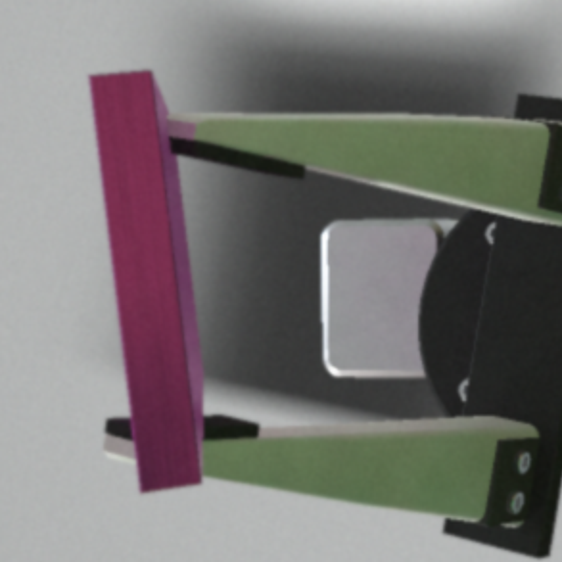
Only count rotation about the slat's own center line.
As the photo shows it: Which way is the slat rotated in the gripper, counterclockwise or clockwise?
Counterclockwise
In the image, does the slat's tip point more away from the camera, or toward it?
Toward
